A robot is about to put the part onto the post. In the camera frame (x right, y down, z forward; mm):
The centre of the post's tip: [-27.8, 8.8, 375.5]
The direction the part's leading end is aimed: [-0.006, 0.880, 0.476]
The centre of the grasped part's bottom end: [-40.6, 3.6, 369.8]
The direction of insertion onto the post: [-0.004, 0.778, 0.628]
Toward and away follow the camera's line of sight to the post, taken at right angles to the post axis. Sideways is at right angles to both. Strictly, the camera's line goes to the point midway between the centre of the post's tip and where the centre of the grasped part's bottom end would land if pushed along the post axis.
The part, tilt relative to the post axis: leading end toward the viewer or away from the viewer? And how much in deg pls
10.4° toward
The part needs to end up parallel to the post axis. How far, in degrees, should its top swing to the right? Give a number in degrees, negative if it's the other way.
-1.3
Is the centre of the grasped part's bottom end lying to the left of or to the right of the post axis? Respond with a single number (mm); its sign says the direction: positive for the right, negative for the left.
-13
